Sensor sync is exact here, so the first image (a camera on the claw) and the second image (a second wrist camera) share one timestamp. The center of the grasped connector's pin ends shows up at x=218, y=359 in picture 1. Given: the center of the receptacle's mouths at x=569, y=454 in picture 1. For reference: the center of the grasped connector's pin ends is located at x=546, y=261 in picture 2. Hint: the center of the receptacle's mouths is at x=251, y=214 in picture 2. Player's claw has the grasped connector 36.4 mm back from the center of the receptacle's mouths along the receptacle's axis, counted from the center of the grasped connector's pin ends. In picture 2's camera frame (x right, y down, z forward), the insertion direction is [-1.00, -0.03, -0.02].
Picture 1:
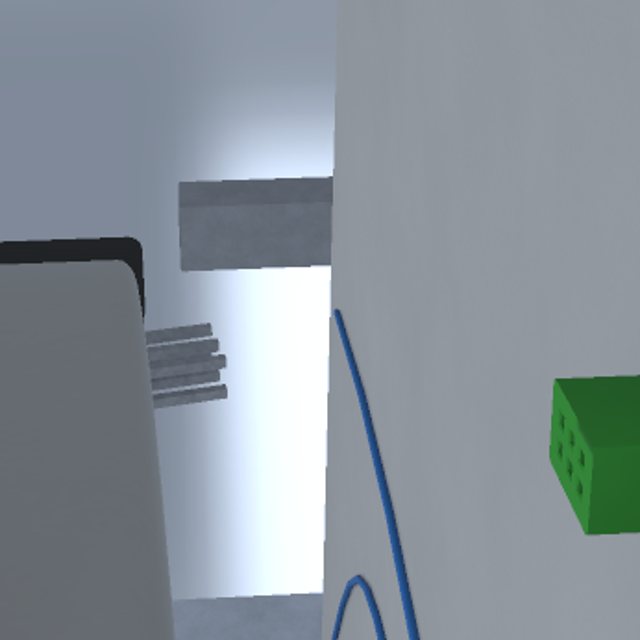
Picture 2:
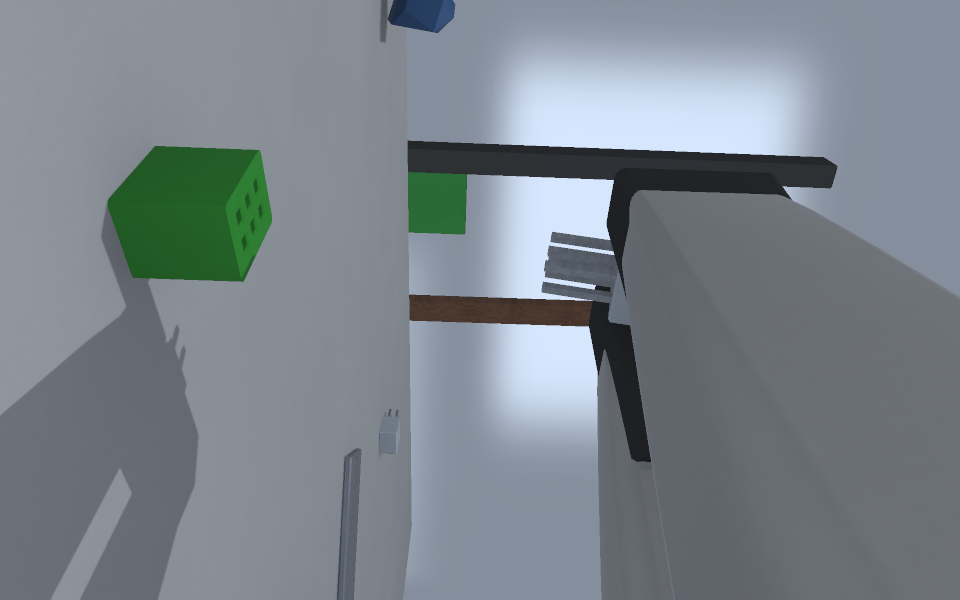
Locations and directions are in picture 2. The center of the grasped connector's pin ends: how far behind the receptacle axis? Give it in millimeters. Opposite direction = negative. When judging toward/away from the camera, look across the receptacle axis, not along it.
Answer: 10.1

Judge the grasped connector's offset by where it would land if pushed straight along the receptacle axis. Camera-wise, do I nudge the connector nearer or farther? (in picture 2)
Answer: nearer

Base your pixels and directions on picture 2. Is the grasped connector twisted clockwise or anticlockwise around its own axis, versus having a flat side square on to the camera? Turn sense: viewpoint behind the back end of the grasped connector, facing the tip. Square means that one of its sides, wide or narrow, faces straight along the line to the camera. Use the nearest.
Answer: anticlockwise

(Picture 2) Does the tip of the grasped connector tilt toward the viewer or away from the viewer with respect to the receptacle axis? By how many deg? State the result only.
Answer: away, 9°

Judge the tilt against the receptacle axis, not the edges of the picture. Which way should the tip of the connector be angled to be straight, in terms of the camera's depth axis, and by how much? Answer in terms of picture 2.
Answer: Toward the camera, 9°
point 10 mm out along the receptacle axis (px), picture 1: x=475, y=458
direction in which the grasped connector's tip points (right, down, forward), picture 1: [0.97, -0.09, 0.23]
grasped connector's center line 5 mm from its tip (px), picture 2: x=583, y=267
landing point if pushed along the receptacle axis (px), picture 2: x=275, y=251
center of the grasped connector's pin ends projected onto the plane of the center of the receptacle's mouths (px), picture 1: x=559, y=345

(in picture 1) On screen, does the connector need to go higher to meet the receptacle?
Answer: No
